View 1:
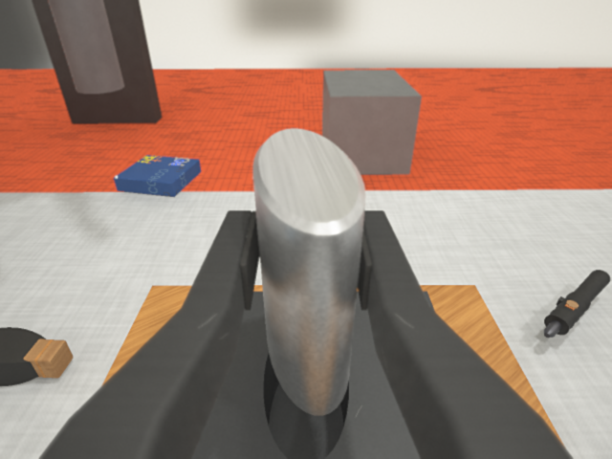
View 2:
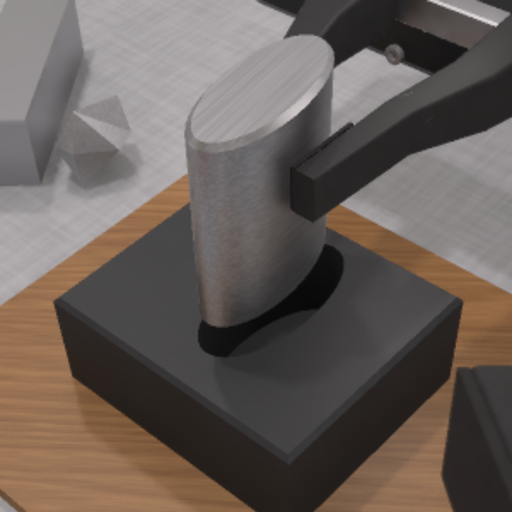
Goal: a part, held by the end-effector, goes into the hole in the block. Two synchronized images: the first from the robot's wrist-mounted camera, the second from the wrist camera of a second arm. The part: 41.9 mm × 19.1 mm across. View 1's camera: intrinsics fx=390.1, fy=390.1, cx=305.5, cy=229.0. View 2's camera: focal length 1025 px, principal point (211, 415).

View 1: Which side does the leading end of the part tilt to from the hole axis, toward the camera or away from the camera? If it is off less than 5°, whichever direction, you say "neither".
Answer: neither
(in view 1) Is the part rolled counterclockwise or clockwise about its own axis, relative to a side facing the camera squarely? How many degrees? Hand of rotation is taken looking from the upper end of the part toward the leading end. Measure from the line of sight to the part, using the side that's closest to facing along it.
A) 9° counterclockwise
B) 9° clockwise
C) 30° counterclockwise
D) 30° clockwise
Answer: A
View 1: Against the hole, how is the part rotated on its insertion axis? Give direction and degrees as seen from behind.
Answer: Anticlockwise 9°
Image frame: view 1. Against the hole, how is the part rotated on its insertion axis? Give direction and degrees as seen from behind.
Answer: Anticlockwise 9°
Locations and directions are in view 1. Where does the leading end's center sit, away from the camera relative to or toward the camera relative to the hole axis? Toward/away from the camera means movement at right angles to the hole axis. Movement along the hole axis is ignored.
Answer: Away
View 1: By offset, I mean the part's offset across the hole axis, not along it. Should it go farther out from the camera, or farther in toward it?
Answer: Farther in toward the camera, 3 mm.
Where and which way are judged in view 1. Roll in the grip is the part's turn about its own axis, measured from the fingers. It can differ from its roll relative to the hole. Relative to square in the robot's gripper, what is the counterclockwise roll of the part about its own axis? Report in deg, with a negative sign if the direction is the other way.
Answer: 9
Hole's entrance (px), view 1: (306, 374)
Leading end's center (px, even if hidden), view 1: (306, 338)
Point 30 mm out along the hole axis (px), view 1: (306, 283)
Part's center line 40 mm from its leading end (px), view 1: (305, 193)
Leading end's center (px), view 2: (264, 270)
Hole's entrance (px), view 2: (272, 297)
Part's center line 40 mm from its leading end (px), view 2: (262, 112)
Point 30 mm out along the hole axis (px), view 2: (270, 193)
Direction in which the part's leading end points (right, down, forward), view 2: [0.05, 0.64, 0.77]
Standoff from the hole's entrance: 10 mm
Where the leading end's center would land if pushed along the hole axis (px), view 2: (265, 303)
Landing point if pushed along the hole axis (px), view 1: (306, 365)
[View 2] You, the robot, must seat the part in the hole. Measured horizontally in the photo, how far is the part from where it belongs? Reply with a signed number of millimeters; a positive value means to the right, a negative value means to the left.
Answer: -2 mm
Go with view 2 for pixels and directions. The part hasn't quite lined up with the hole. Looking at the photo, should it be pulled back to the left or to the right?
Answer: It should be pulled back to the right.
